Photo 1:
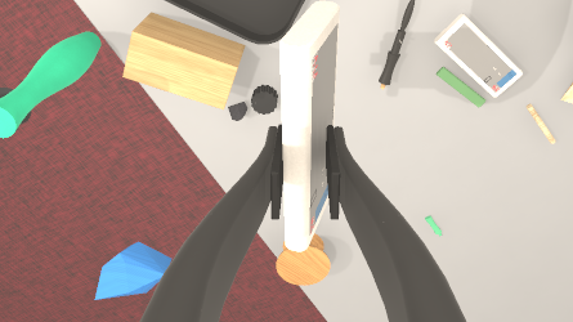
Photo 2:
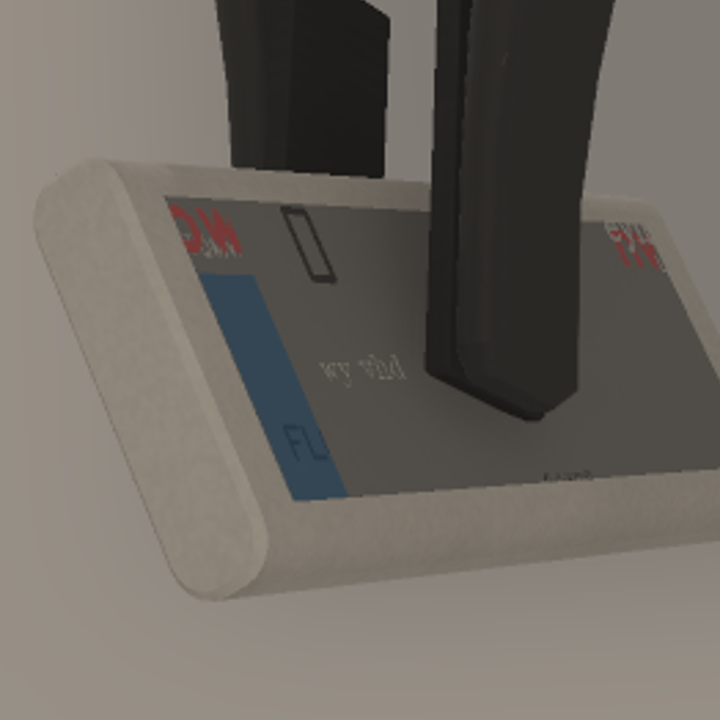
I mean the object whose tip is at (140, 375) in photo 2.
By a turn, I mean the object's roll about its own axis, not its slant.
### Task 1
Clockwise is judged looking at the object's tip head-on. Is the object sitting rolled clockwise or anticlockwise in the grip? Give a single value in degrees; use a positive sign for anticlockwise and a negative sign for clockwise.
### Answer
+19
